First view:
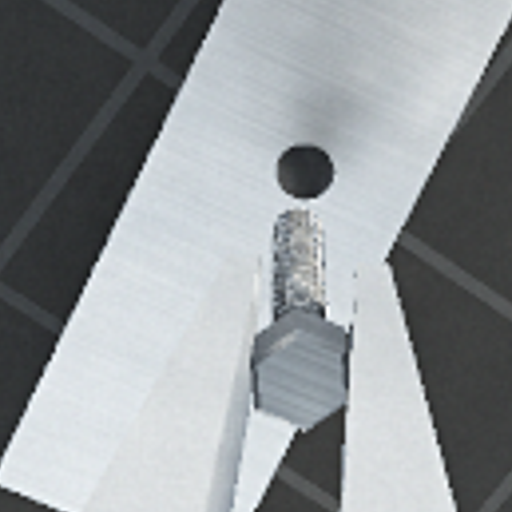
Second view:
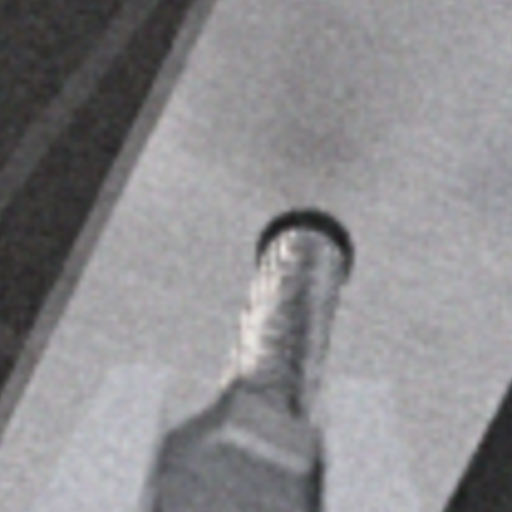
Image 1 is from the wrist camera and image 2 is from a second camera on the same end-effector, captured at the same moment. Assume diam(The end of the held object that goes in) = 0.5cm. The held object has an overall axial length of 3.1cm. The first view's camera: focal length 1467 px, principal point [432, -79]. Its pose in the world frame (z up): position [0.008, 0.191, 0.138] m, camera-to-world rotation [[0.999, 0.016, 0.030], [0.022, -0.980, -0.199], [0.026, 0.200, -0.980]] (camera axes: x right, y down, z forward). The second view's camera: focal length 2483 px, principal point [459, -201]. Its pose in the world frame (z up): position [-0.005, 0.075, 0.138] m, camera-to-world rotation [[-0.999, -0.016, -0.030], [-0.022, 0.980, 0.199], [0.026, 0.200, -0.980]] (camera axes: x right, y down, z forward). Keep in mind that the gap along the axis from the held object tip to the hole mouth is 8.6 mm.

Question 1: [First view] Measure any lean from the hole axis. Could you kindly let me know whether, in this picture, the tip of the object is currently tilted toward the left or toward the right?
The tip is tilted toward the left.

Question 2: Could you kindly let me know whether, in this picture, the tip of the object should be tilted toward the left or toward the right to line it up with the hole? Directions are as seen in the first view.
The tip should be tilted toward the right.

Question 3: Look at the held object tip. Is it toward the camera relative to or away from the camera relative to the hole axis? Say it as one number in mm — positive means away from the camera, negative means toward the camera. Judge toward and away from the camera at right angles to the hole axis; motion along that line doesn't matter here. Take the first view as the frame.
+3

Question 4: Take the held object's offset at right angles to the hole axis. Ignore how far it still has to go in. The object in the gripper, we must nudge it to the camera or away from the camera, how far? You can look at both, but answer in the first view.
To the camera, 3 mm.
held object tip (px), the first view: [297, 229]
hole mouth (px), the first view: [304, 172]
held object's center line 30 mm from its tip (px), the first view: [301, 380]
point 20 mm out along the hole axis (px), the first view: [292, 251]
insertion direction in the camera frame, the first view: [-0.03, -0.20, 0.98]
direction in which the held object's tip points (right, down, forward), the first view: [-0.10, -0.20, 0.98]
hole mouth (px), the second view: [304, 255]
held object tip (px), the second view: [303, 267]
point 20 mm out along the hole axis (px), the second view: [291, 394]
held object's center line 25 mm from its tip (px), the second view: [248, 462]
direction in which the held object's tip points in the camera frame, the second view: [0.05, -0.20, 0.98]
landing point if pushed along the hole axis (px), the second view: [308, 214]
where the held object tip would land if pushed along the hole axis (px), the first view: [303, 196]

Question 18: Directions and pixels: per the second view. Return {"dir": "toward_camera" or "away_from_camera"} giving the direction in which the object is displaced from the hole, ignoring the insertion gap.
{"dir": "toward_camera"}

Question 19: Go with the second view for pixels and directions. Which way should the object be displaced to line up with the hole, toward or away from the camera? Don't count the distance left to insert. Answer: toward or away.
away
